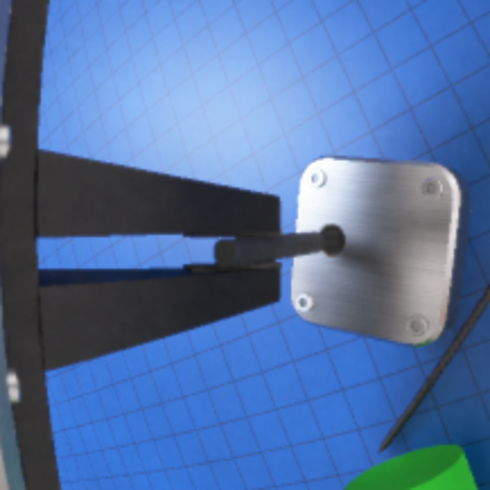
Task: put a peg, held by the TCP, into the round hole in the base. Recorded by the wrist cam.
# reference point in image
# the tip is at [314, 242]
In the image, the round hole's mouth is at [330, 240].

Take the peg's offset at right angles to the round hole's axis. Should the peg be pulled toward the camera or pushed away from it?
pulled

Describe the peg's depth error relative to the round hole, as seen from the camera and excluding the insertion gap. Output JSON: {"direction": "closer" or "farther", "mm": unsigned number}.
{"direction": "farther", "mm": 2.8}

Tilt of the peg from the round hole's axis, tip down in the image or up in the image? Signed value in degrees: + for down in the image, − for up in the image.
-1

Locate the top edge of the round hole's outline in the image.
[329, 224]

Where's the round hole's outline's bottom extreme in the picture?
[331, 255]

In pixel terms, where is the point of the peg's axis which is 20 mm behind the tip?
[261, 248]

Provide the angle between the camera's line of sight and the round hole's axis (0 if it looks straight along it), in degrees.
29°

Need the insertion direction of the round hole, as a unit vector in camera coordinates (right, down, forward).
[0.50, 0.04, 0.87]

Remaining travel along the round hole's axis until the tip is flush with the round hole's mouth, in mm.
2.6 mm
